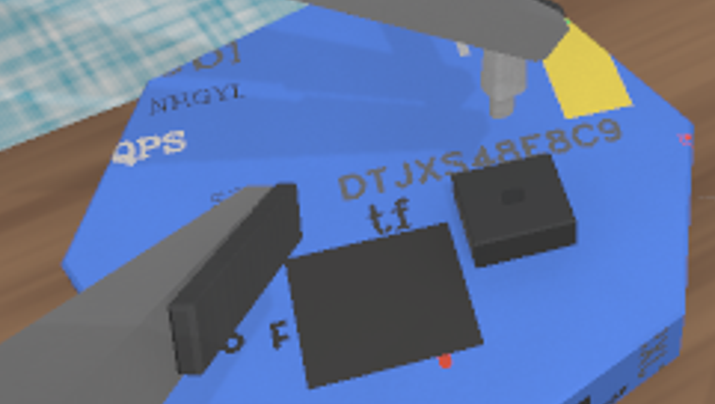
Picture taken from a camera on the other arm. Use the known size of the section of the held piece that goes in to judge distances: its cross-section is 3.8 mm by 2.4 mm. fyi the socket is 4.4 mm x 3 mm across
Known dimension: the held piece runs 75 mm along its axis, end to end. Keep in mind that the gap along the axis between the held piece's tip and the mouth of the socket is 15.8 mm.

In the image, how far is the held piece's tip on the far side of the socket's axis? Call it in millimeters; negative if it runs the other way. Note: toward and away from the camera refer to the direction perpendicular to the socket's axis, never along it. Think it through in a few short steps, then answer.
Tip at (501, 112), socket at (512, 196)
Gap along the axis ≈ 15.8 mm
Pushed straight in, it lands at (506, 180)
Its miss has a component of 15.8 px away from the camera
Scale that way ≈ 4.81 px/mm
Offset = 15.8 / 4.81 = 3.3 mm
So: 3.3
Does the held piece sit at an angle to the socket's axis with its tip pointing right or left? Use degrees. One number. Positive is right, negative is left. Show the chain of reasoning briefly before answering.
Tip at (501, 112)
10 mm back along its center line: (504, 60)
If it were straight, that would be at (497, 63)
The difference has a component of 6.9 px right
At about 7.03 px/mm, that's 6.9 / 7.03 = 1.0 mm
Its top leans asin(1.0 / 10) = 6° that way, so its tip points left
So: -6
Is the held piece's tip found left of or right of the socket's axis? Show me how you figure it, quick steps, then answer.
Tip at (501, 112), socket at (512, 196)
Gap along the axis ≈ 15.8 mm
Pushed straight in, it lands at (506, 180)
Its miss has a component of 5.4 px left
Scale that way ≈ 6.3 px/mm
Offset = 5.4 / 6.3 = 0.9 mm
So: left
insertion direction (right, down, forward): [-0.04, 0.62, 0.78]
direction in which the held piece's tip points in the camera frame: [-0.13, 0.68, 0.72]
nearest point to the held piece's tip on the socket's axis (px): (508, 128)
